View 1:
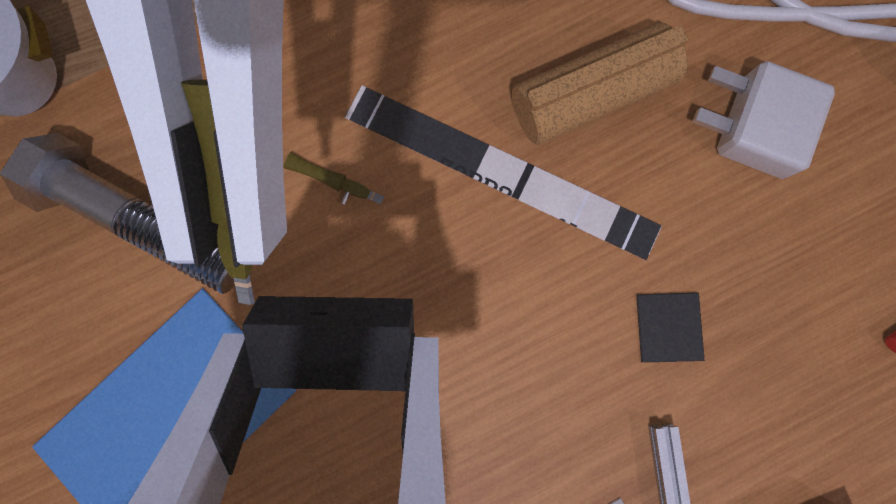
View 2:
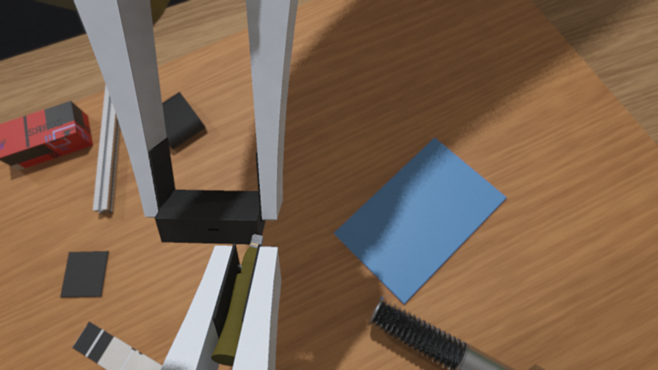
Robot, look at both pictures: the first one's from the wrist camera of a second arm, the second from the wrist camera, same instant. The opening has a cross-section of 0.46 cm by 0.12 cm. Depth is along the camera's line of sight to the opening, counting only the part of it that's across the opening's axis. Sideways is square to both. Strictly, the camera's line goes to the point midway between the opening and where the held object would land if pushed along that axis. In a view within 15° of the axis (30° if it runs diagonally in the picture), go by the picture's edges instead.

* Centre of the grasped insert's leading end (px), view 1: (245, 302)
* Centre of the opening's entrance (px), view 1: (318, 313)
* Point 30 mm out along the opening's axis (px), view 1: (303, 194)
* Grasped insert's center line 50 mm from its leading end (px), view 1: (202, 84)
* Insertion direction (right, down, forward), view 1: [0.01, 0.88, 0.48]
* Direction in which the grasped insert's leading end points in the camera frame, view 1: [0.01, 0.88, 0.47]
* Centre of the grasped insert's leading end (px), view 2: (258, 235)
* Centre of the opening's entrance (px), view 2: (213, 229)
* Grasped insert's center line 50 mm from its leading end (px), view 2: (227, 358)
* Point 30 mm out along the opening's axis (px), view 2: (188, 291)
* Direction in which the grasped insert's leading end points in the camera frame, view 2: [0.04, -0.57, 0.82]
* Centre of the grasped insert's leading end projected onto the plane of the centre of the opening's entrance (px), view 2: (259, 232)
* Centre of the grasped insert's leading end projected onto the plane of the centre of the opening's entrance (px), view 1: (247, 310)

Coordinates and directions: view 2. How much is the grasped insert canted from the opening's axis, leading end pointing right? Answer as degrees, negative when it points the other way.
-1

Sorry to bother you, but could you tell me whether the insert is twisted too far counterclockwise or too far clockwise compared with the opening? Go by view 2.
Clockwise

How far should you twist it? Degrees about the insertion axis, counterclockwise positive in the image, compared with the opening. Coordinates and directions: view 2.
+15

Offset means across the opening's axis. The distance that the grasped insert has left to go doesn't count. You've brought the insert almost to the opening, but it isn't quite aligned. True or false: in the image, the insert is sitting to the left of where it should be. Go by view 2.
False

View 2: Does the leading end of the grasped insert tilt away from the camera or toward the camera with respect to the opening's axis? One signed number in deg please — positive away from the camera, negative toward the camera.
-1
